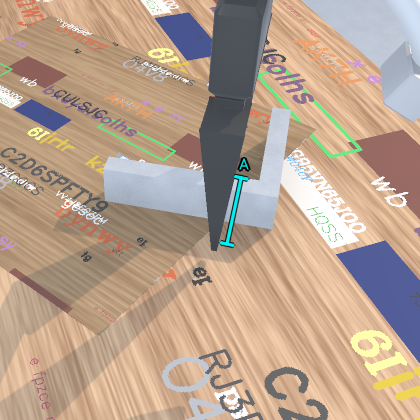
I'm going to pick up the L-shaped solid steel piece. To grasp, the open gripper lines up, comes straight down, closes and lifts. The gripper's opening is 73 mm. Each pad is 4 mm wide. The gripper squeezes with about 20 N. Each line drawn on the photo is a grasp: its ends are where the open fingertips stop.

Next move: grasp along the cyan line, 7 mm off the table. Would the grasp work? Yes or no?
Yes
